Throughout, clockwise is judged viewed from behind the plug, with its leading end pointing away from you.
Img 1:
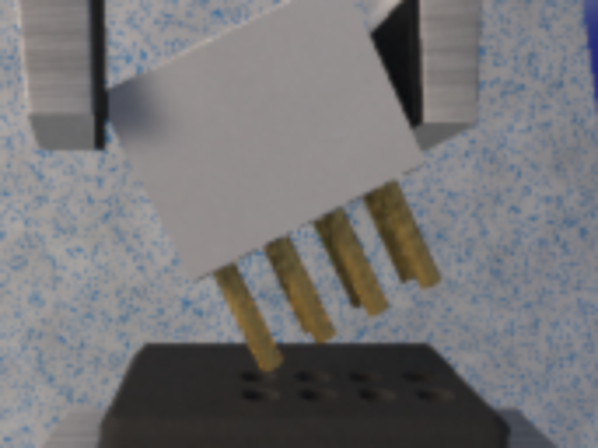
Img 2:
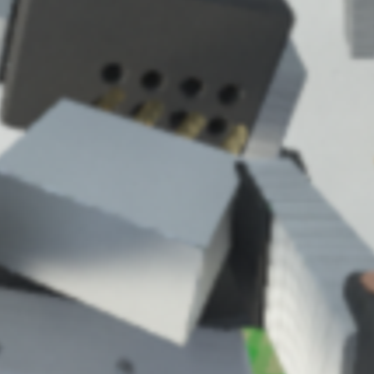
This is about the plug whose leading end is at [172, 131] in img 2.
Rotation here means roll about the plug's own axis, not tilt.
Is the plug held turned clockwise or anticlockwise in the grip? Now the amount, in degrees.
5.9 deg clockwise

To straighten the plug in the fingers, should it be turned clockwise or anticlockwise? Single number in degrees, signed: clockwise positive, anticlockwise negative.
-5.9
